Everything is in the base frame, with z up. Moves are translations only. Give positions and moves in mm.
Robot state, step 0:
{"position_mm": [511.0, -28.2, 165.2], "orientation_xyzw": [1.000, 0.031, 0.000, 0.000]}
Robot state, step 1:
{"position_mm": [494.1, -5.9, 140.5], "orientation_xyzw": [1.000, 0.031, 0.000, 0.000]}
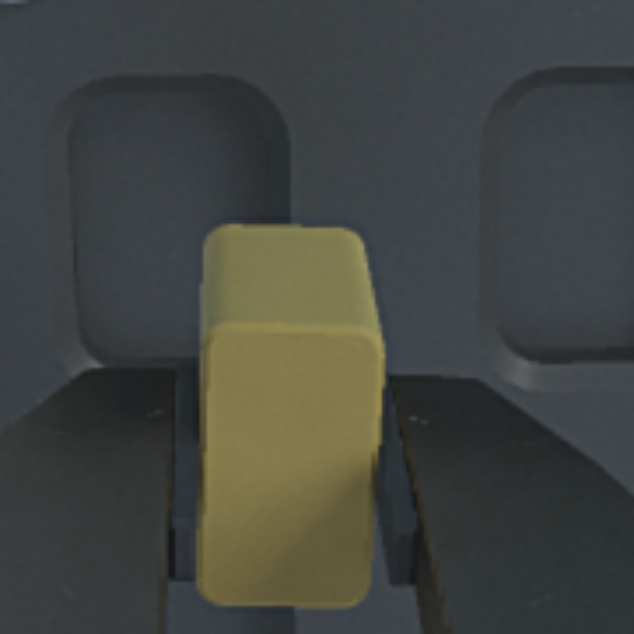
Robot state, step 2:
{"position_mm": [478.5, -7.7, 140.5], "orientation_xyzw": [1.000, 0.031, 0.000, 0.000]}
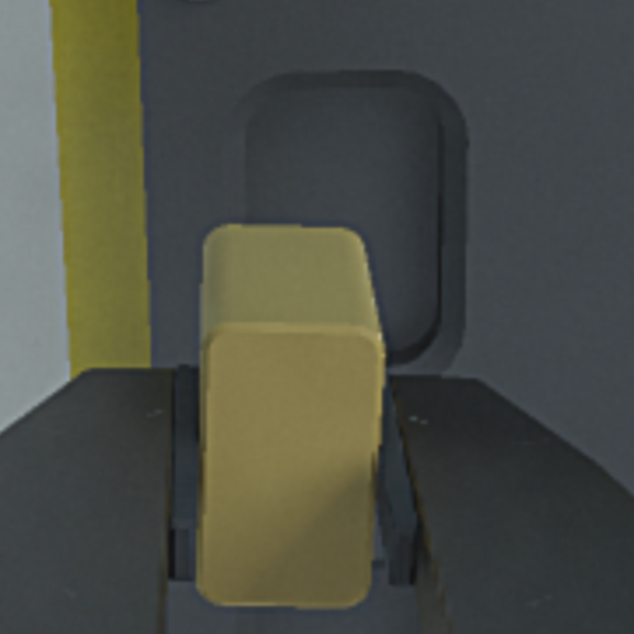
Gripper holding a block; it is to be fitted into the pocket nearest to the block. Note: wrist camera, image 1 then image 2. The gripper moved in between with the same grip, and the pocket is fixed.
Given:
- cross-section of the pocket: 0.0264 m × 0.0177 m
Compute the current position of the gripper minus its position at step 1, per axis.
[-15.6, -1.8, 0.0]
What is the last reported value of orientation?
[1.000, 0.031, 0.000, 0.000]
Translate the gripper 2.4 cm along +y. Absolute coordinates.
[478.5, 16.3, 140.5]
